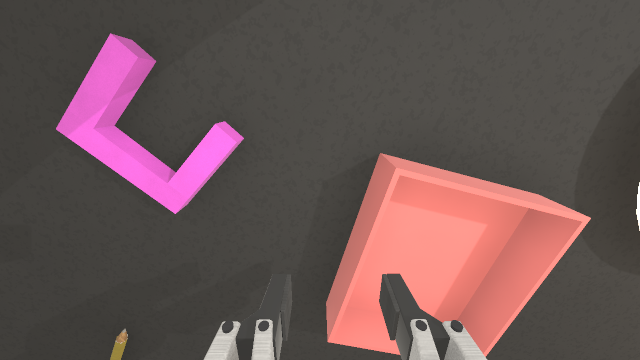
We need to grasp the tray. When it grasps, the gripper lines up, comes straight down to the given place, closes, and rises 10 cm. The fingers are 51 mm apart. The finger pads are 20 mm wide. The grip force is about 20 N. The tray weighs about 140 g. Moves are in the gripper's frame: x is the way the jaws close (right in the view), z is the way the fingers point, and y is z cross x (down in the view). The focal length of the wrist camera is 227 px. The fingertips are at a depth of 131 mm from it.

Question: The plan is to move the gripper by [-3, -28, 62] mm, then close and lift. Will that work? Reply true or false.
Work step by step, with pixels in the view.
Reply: Open fingertips: [294, 198] and [359, 198]
Their height above the table: 14 mm
Way in: a finger hits the tray at [372, 226].
Answer: false

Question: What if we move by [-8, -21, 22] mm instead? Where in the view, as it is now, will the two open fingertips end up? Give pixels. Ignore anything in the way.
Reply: [282, 234] and [362, 234]

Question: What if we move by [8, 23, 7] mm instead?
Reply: [306, 307] and [386, 307]
